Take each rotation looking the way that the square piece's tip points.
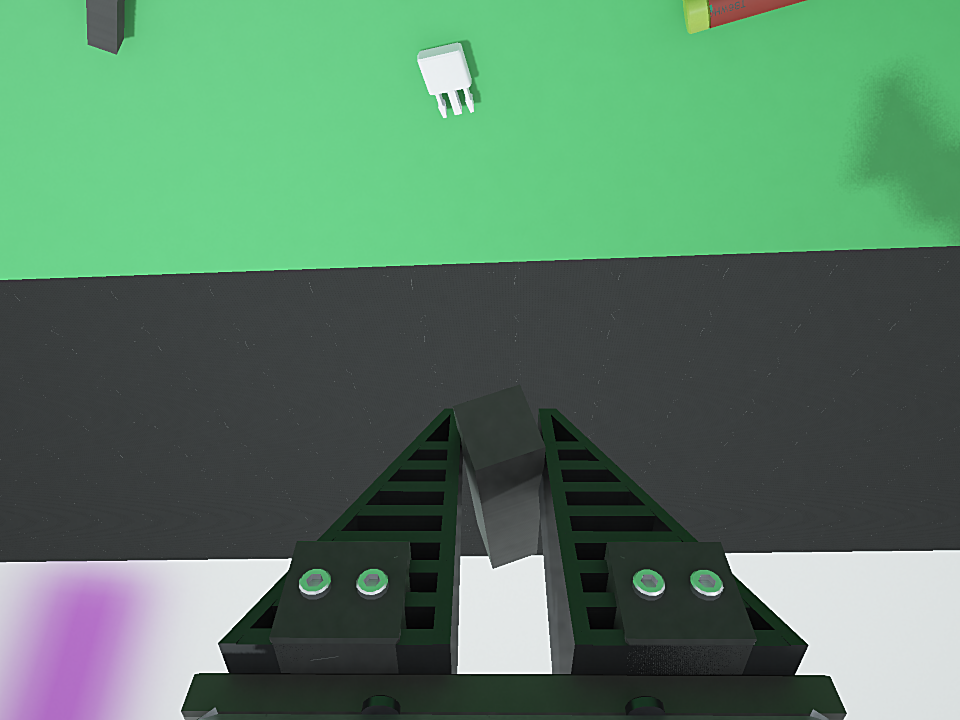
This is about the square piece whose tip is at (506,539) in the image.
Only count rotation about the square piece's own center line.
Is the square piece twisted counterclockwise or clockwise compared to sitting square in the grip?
counterclockwise
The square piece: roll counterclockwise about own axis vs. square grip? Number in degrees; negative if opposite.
19
